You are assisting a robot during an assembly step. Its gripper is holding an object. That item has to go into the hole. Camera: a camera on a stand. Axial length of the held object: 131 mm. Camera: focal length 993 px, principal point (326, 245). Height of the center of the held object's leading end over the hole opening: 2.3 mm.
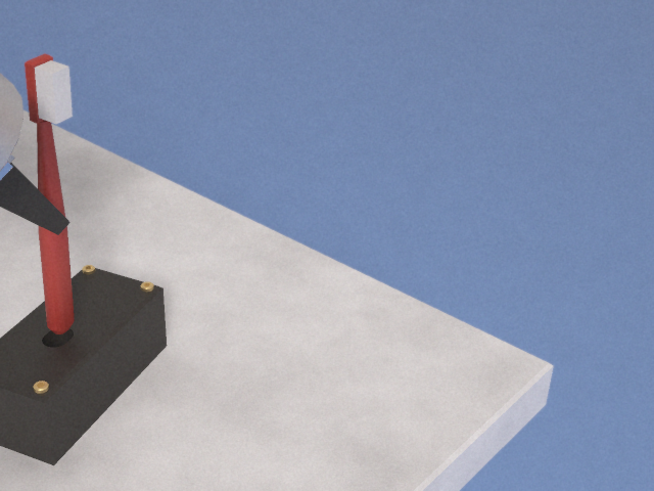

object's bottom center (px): (61, 329)
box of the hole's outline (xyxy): [42, 327, 73, 347]
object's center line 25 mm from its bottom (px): (57, 284)
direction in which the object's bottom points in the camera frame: [-0.08, 0.84, 0.54]
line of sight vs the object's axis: 52.4°
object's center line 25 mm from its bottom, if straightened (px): (55, 283)
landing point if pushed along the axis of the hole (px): (61, 333)
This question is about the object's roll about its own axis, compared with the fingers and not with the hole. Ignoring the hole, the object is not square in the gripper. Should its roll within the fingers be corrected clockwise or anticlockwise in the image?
Clockwise
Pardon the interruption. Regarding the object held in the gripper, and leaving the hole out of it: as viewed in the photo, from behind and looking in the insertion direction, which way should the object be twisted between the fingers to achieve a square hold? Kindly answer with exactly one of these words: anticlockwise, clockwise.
clockwise
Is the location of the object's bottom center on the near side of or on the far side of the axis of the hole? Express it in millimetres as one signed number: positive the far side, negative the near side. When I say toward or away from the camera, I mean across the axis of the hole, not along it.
+2.3
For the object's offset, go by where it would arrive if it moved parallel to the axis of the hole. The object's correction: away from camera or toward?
Toward the camera.
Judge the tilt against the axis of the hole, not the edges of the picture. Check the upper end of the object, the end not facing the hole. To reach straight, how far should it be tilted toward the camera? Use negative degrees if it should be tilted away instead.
-1.7°
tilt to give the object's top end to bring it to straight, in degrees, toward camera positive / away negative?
-1.7°
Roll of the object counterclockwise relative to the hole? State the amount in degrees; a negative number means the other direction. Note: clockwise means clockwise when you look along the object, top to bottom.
-6.7
